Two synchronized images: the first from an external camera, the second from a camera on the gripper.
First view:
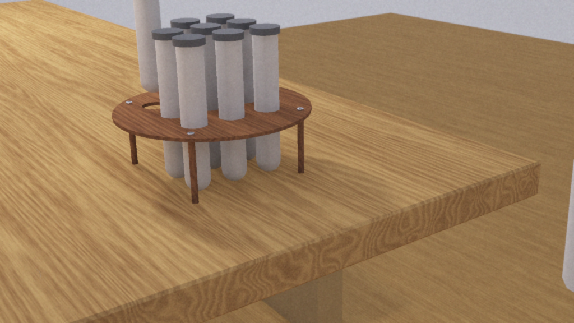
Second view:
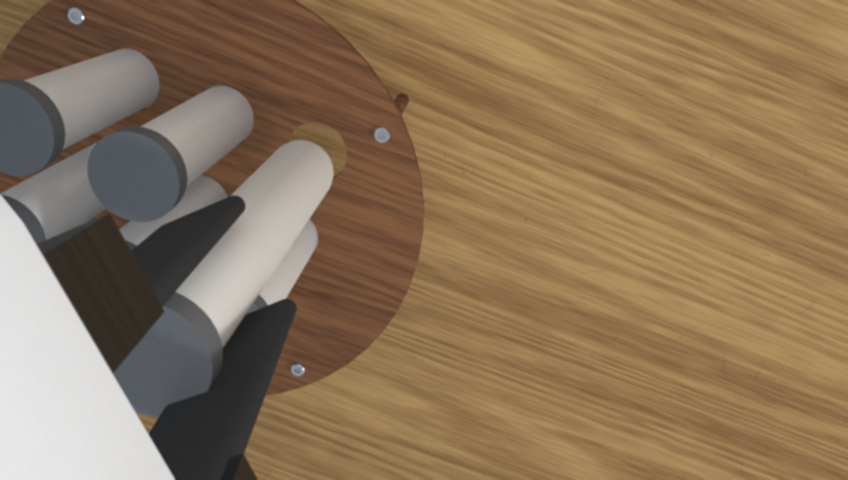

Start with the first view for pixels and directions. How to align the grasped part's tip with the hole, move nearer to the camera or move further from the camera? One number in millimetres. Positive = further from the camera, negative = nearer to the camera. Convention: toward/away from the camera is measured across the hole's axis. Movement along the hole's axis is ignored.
-0.3

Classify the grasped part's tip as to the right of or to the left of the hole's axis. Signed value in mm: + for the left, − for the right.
-0.1
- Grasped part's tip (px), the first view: (153, 92)
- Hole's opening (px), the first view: (154, 105)
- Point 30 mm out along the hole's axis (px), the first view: (151, 68)
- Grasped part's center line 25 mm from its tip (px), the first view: (151, 60)
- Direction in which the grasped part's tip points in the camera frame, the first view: [0.02, 0.94, 0.35]
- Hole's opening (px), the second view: (316, 152)
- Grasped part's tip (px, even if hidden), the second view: (308, 163)
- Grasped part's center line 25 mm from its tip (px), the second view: (287, 189)
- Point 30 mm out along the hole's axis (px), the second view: (292, 181)
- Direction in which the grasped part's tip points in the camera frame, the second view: [0.10, -0.39, 0.92]
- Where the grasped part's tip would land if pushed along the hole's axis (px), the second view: (316, 153)
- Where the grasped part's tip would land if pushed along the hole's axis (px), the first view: (155, 105)
